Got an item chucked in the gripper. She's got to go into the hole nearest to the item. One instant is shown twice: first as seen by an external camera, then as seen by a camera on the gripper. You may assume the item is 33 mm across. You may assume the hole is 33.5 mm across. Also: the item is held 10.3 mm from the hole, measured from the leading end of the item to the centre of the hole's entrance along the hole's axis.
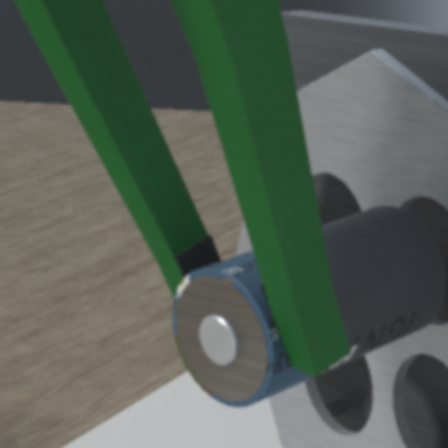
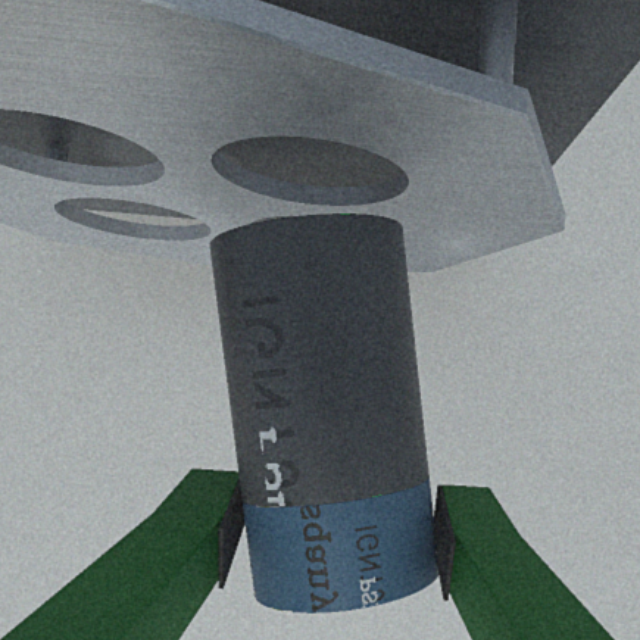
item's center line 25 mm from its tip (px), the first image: (329, 295)
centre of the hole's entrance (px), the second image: (311, 175)
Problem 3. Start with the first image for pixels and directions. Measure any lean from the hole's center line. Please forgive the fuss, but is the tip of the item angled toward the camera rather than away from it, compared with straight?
No
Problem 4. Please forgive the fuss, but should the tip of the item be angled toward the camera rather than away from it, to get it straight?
Yes
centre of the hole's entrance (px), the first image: (428, 261)
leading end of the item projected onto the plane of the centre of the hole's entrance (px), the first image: (428, 261)
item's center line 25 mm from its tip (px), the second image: (324, 380)
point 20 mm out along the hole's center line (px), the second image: (303, 292)
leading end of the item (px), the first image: (396, 268)
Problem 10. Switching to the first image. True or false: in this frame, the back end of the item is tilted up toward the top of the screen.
False
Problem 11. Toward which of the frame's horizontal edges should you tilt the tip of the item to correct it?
Toward the bottom edge
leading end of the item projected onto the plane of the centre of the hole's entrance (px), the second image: (311, 175)
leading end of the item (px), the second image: (307, 236)
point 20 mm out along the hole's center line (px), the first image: (366, 275)
